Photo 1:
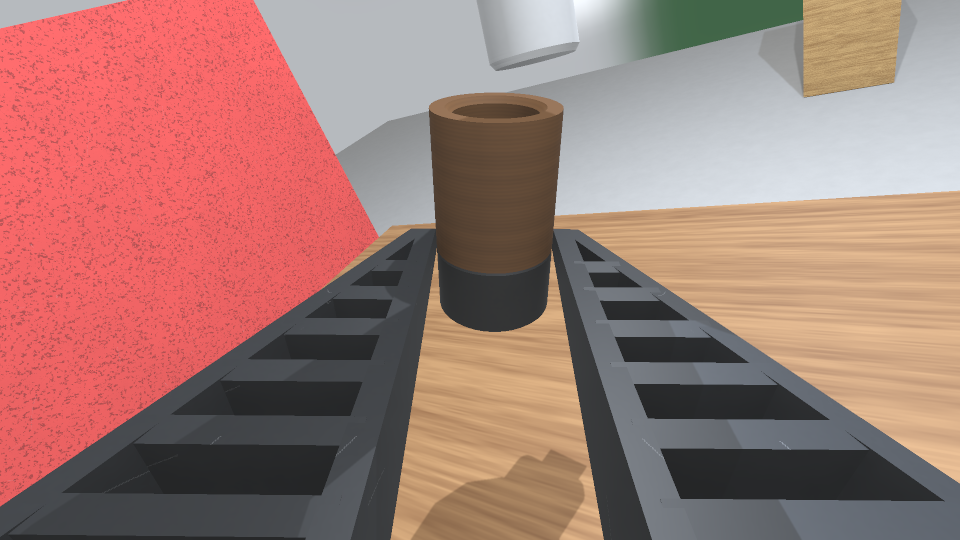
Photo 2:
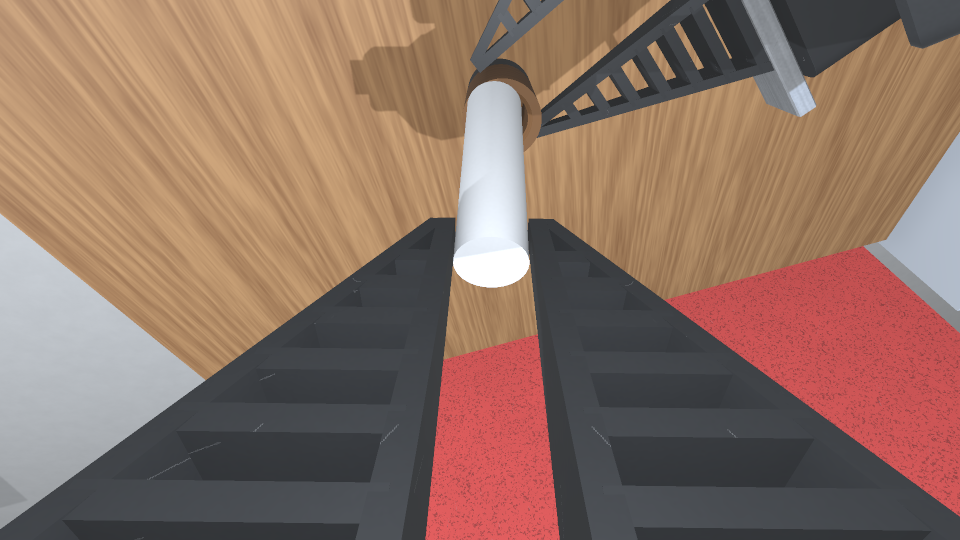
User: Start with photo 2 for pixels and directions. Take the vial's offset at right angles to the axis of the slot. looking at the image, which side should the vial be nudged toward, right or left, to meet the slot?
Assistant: right

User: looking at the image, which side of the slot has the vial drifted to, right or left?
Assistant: left

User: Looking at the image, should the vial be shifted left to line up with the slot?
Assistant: No

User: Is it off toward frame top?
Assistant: Yes

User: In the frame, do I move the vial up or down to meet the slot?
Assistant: down

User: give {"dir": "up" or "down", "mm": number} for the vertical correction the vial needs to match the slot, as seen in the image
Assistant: {"dir": "down", "mm": 6.0}

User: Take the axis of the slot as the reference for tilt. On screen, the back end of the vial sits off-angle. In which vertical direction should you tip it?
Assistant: Up
